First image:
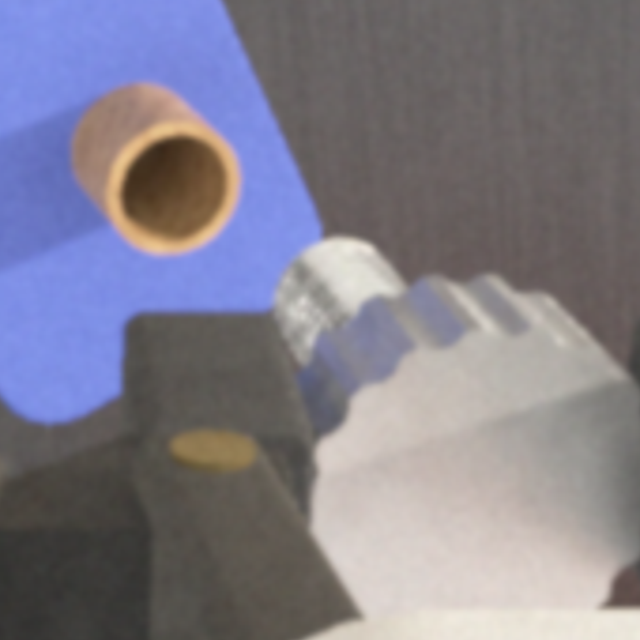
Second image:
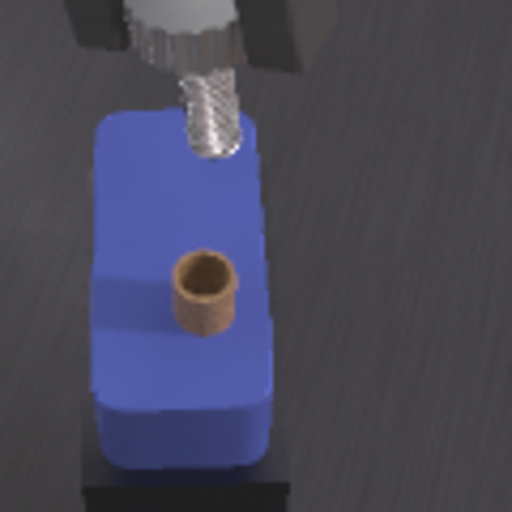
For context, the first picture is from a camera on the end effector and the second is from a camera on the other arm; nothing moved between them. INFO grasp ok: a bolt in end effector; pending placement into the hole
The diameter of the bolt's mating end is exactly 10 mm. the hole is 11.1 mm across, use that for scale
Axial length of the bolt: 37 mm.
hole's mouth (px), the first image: [174, 189]
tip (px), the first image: [331, 294]
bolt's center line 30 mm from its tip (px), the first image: [448, 453]
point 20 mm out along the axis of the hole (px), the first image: [242, 261]
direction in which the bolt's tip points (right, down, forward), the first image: [-0.13, -0.43, 0.90]
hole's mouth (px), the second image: [204, 275]
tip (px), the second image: [215, 141]
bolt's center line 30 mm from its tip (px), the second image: [198, 20]
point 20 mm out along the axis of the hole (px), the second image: [203, 218]
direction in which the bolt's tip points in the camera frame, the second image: [0.14, 0.58, 0.80]
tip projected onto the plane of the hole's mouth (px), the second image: [215, 261]
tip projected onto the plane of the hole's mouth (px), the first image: [181, 147]
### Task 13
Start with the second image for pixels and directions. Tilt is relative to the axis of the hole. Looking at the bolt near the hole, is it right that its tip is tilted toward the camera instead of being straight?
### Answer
Yes
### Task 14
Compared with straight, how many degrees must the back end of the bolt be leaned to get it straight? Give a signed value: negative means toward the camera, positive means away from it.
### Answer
-3.9°
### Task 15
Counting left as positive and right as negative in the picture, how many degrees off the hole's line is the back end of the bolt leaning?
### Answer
5.5°
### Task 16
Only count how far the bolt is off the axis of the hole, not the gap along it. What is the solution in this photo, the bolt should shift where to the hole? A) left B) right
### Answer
A
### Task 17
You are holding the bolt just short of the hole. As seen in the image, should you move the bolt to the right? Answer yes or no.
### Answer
No
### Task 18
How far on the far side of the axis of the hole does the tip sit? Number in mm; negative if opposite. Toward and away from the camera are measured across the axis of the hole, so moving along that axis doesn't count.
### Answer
3.6
